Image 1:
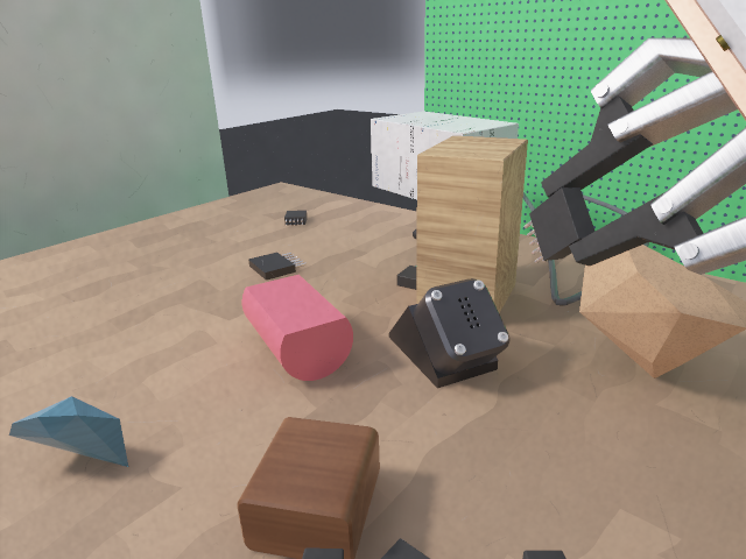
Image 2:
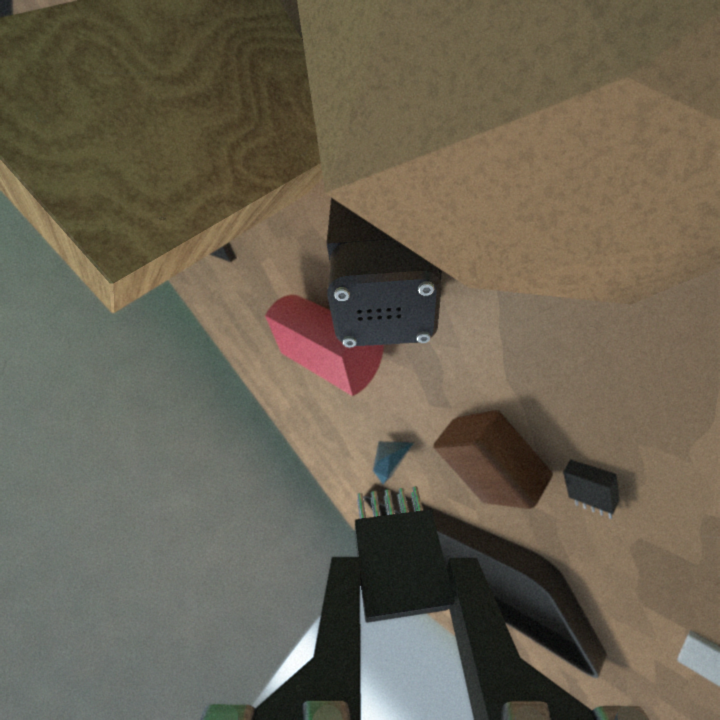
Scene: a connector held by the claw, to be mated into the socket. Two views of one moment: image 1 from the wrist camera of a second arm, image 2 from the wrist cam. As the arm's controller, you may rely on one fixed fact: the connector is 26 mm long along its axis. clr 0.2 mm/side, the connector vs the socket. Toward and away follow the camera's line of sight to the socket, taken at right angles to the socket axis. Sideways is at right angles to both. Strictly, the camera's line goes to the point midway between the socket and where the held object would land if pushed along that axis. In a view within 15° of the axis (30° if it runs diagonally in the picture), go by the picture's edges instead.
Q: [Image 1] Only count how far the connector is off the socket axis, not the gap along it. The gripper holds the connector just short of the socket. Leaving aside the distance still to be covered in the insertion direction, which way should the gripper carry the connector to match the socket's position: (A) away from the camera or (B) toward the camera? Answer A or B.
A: A
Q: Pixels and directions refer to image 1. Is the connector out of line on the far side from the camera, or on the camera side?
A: On the camera side, 1.0 mm.
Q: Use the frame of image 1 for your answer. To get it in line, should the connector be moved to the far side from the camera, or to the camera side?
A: To the far side from the camera, 1.0 mm.
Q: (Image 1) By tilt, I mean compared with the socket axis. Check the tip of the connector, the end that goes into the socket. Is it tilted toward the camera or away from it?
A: Away from it
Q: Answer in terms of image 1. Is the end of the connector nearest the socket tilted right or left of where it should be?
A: left
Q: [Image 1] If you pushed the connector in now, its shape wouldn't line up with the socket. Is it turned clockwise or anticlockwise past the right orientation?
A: It's turned clockwise past it.
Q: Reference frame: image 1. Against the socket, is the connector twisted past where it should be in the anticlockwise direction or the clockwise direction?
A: clockwise
